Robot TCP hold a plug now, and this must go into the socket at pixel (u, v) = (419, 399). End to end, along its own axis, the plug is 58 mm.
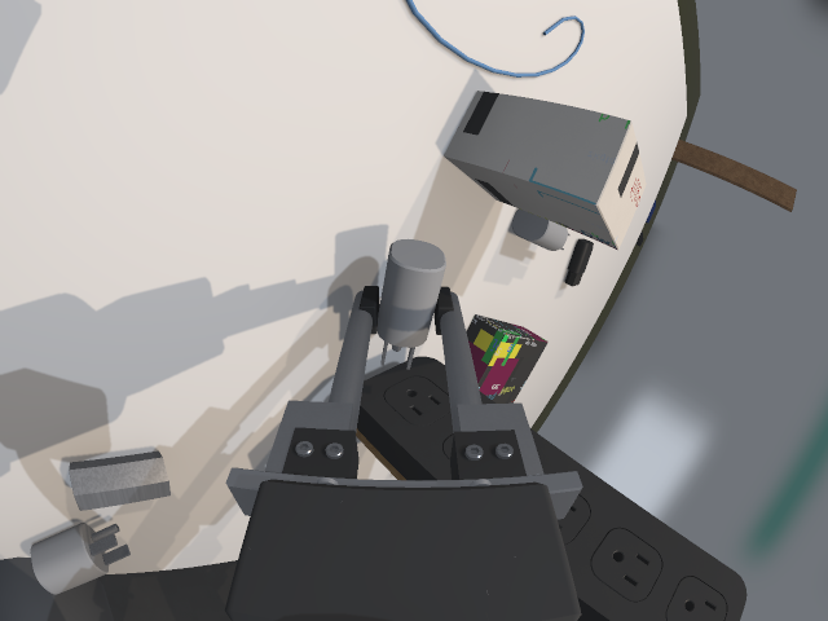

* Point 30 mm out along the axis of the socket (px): (426, 355)
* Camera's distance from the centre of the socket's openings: 20.0 cm
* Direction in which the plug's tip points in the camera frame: [-0.19, 0.81, 0.55]
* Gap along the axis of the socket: 21.7 mm
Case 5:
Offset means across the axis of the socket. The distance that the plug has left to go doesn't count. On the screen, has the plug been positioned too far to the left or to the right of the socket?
It has been positioned too far to the left.
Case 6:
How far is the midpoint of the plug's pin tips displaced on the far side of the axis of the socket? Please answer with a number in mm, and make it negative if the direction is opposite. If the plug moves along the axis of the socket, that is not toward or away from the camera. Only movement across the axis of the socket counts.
+6.1
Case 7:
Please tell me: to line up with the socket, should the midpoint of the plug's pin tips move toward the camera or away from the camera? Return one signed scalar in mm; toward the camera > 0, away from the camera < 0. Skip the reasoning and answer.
+6.1
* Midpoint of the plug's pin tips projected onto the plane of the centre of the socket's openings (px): (392, 388)
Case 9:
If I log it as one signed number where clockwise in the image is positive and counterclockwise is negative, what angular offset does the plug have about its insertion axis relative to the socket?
41°
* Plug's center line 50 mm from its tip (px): (414, 269)
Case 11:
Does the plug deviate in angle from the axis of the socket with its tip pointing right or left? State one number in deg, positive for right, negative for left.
-5
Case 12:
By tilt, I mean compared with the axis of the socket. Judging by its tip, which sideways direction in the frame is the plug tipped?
Left
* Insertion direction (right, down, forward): [-0.10, 0.85, 0.52]
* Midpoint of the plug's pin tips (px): (395, 356)
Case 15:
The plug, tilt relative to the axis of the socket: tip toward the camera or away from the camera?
Away
